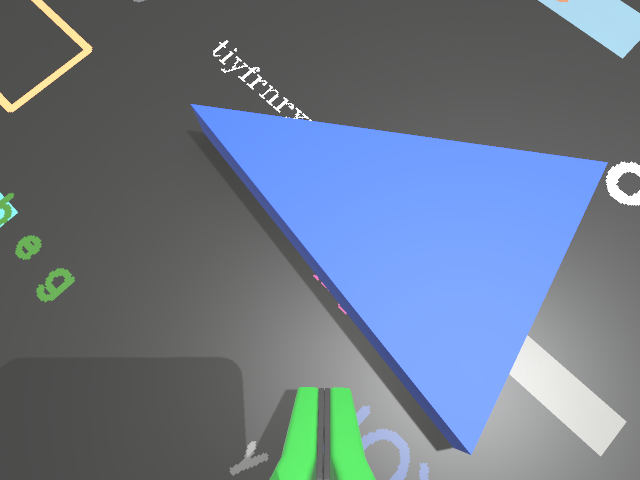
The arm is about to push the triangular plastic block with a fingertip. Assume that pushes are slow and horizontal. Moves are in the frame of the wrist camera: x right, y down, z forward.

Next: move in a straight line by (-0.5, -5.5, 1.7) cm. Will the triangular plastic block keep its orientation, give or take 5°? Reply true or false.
false

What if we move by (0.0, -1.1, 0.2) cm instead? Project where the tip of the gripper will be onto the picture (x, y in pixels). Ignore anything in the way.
(323, 366)

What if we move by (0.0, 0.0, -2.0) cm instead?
(324, 456)
